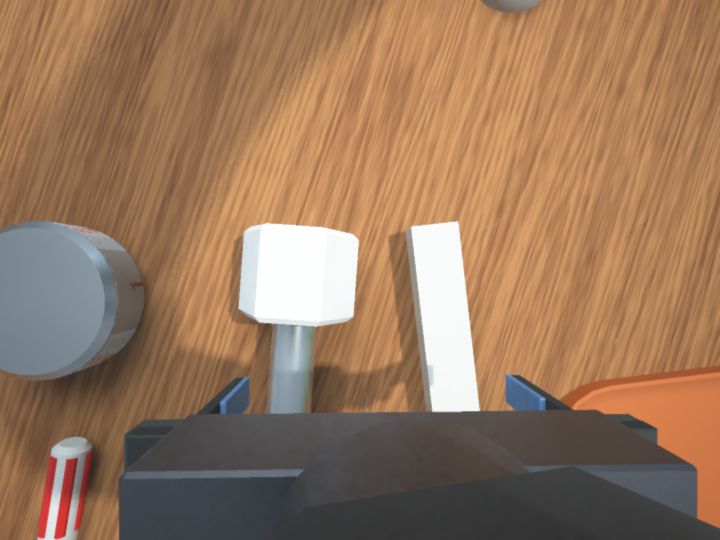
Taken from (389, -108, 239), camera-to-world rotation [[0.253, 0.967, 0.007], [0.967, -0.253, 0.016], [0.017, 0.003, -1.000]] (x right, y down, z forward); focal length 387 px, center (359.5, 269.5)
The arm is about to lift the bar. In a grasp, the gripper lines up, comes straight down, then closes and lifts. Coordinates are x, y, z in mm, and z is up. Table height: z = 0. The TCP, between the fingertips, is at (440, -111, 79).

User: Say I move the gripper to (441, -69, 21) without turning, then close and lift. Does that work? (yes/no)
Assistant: yes

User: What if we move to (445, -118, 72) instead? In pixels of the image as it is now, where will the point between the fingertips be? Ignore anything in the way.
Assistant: (364, 401)

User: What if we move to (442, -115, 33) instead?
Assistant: (365, 368)

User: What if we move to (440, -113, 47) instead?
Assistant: (370, 370)

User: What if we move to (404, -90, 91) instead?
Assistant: (409, 295)
